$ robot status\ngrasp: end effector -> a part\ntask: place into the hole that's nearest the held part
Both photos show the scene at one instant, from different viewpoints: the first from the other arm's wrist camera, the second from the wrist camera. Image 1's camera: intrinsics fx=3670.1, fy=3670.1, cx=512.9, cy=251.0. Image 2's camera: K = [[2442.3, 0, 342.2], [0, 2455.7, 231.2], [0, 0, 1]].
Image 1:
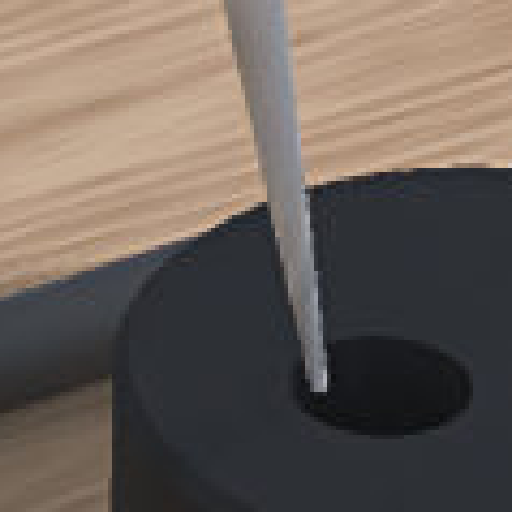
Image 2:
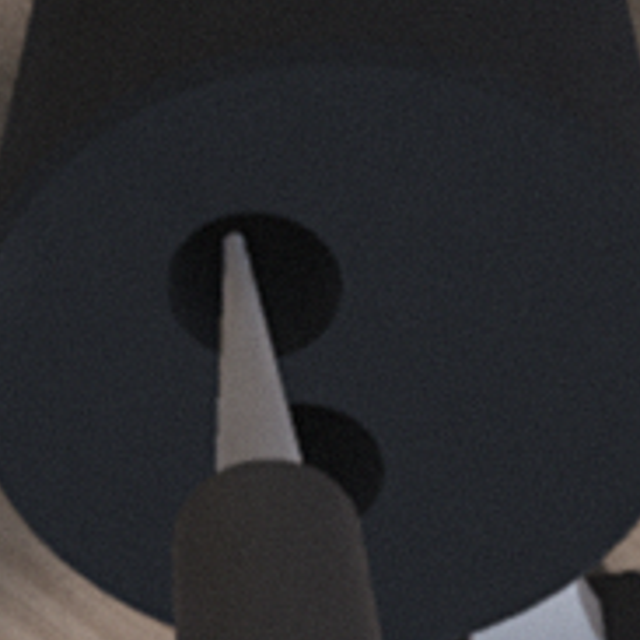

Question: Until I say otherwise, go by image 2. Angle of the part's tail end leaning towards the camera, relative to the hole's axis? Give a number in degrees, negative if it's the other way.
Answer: 11

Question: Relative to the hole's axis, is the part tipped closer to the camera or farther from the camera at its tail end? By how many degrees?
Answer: Closer, 11°

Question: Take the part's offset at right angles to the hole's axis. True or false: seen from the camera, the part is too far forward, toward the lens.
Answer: True

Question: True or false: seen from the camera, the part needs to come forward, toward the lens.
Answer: False

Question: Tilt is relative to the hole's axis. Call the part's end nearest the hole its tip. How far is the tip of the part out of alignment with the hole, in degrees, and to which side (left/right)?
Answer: 3 degrees, left
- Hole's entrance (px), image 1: (380, 385)
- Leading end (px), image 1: (319, 387)
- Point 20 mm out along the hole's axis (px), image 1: (392, 156)
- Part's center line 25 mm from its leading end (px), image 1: (268, 86)
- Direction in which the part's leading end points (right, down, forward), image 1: [0.13, 0.89, 0.43]
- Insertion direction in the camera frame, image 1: [-0.06, 0.86, 0.51]
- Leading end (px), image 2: (234, 241)
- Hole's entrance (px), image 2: (254, 287)
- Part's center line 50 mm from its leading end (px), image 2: (266, 537)
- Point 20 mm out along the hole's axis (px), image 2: (248, 437)
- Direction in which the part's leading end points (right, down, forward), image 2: [-0.08, -0.35, 0.93]
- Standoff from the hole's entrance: 0.3 mm
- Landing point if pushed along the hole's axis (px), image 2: (234, 239)
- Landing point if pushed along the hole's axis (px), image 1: (319, 390)

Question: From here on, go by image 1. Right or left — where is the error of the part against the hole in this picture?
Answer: Left

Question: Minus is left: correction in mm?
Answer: 4.7 mm
